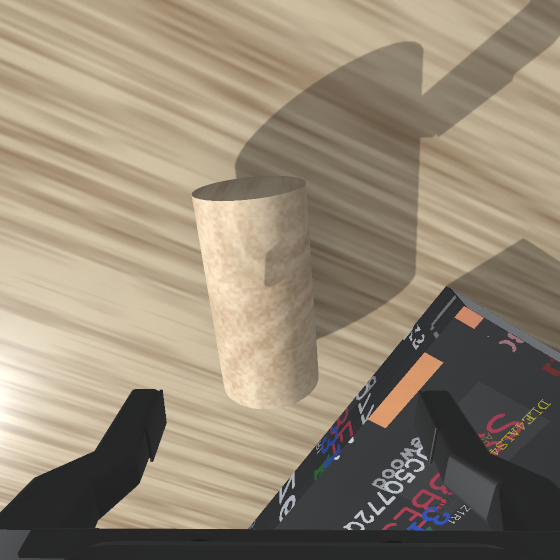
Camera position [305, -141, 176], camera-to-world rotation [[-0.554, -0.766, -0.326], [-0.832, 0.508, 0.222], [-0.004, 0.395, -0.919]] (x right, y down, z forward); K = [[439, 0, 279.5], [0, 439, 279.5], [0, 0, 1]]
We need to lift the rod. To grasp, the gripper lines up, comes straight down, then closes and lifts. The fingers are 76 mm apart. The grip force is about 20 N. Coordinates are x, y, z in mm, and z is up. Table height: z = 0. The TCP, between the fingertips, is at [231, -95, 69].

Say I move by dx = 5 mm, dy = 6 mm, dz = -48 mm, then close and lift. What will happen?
It's held firmly, and lifts cleanly.

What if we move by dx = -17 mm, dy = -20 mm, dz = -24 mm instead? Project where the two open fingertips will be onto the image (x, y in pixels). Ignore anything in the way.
[255, 369] and [469, 370]

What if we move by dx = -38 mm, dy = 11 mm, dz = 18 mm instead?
[203, 547] and [456, 548]
